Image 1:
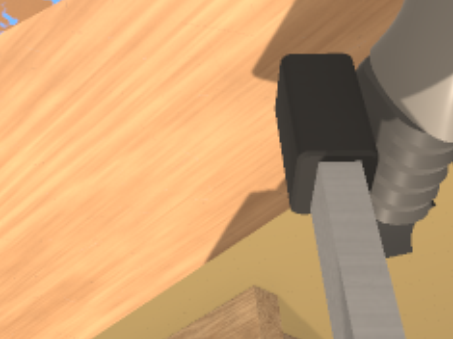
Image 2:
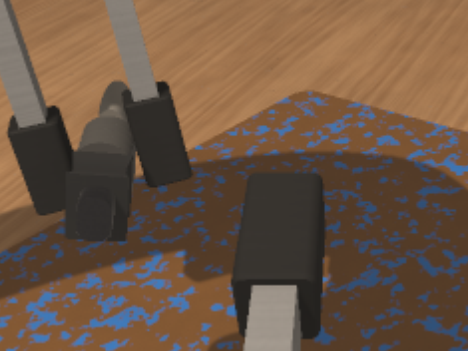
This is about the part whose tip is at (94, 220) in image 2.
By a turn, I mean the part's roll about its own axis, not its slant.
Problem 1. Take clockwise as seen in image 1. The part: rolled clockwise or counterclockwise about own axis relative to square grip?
counterclockwise
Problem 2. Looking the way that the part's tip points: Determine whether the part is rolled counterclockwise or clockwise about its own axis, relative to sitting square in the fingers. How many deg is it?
17 deg counterclockwise
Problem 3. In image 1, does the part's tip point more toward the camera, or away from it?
away
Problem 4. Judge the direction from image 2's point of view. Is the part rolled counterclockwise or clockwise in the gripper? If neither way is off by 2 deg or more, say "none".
clockwise
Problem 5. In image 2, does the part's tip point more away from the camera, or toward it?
toward
